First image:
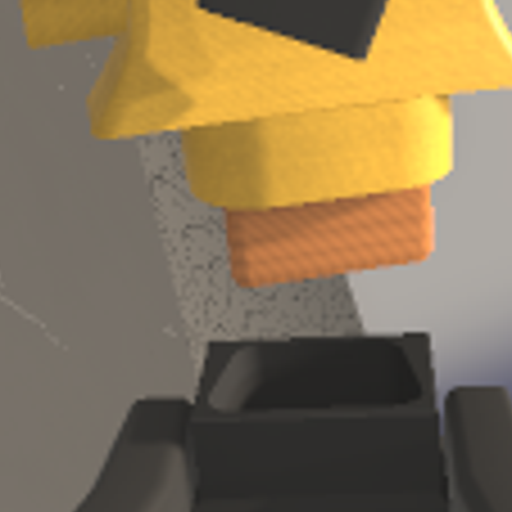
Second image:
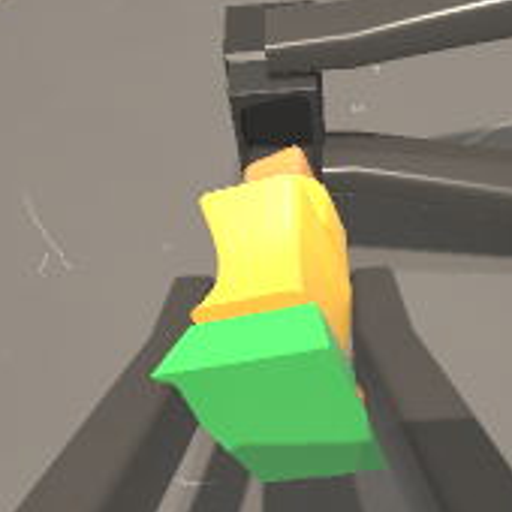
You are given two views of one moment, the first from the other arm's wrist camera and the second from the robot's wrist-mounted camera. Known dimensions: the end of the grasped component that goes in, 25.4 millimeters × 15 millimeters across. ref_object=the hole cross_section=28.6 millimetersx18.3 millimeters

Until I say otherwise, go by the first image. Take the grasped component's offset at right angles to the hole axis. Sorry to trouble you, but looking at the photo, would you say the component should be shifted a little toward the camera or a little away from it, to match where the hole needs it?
away
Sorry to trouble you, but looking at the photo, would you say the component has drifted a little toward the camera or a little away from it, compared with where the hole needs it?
toward
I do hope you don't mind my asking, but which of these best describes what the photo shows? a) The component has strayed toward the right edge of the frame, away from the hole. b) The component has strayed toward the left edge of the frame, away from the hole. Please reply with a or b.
a
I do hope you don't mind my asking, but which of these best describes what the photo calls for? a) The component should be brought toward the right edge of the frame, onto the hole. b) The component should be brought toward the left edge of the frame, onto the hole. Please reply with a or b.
b
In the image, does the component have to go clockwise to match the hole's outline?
Yes.
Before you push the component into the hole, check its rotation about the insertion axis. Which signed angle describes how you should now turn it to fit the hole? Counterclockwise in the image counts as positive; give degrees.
-14°
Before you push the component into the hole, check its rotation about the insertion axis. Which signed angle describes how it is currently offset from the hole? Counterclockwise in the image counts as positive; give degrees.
+14°
